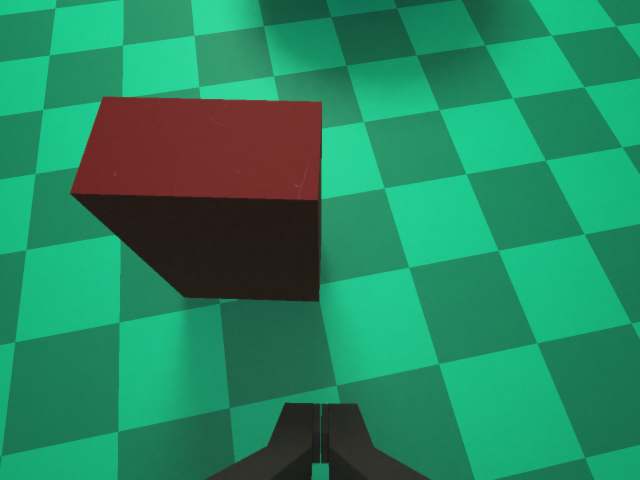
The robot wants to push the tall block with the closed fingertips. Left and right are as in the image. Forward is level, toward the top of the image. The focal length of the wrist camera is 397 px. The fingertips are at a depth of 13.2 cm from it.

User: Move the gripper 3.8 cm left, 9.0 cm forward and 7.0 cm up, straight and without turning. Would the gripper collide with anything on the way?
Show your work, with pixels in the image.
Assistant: Path of the gripper's tip: (320, 417) to (177, 41)
Height above the table: 3.1 cm to 10.1 cm
After 6.0 cm, a finger hits the tall block at (297, 237).
Answer: Yes

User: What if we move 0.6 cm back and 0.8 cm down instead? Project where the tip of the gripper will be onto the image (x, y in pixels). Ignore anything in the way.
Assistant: (320, 436)

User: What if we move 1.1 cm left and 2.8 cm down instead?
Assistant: (292, 418)
